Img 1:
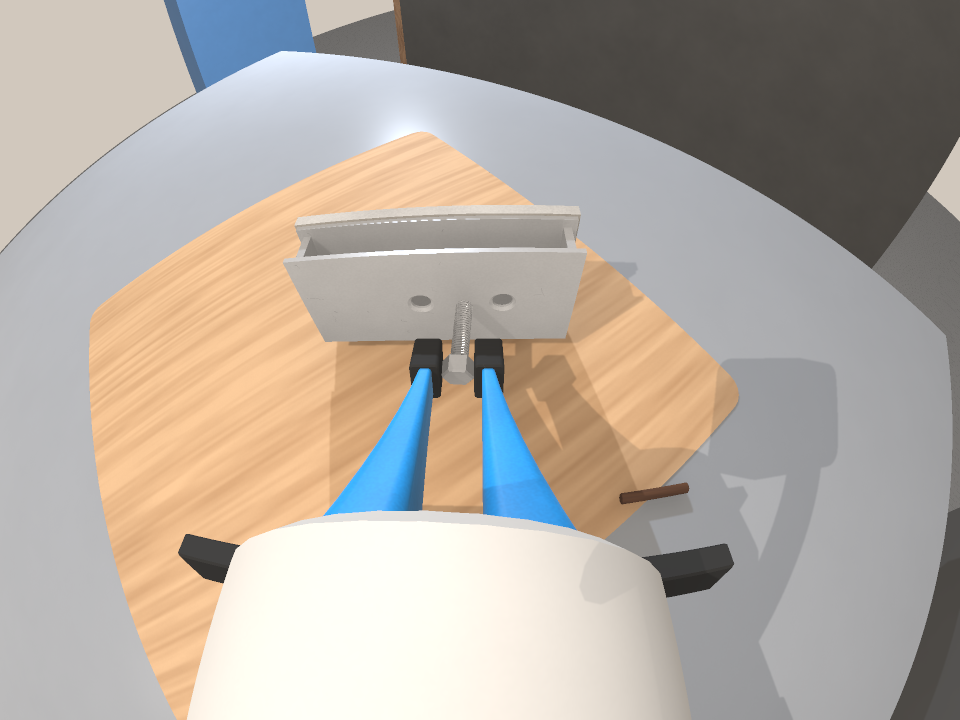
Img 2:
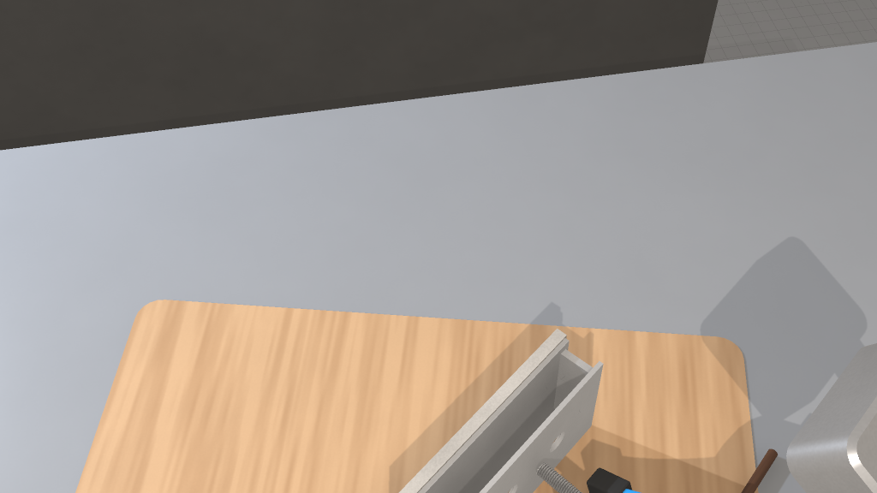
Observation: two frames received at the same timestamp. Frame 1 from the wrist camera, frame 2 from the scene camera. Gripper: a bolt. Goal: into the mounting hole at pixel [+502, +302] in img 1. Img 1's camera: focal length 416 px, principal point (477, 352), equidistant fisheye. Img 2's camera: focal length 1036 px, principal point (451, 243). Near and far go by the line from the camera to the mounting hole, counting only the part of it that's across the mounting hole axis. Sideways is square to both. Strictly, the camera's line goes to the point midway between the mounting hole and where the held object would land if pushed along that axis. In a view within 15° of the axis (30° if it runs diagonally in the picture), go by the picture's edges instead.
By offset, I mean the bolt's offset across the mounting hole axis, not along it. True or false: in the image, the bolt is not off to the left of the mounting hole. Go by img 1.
False
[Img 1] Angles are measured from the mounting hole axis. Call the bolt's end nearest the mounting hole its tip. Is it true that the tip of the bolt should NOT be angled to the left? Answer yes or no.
no
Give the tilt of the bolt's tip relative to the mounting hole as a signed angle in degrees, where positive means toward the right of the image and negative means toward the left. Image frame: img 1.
+3°
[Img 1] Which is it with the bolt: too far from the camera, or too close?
Too close to the camera, 1.5 mm.
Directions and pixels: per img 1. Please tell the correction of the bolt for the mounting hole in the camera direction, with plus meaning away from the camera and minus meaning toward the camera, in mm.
+1.5 mm
